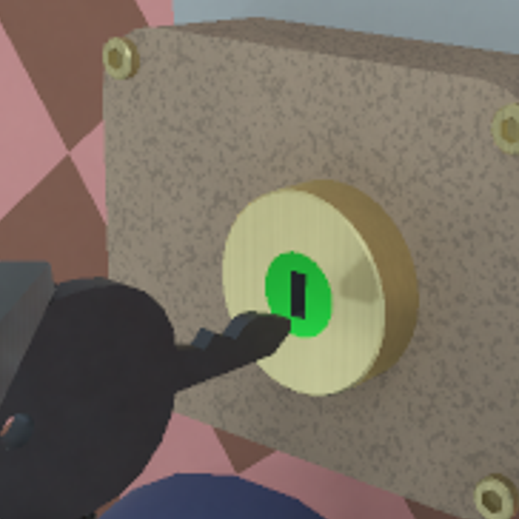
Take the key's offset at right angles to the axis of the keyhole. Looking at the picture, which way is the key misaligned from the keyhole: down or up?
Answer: Down
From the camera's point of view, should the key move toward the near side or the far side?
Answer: Toward the far side.
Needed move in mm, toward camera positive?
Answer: -1.4 mm
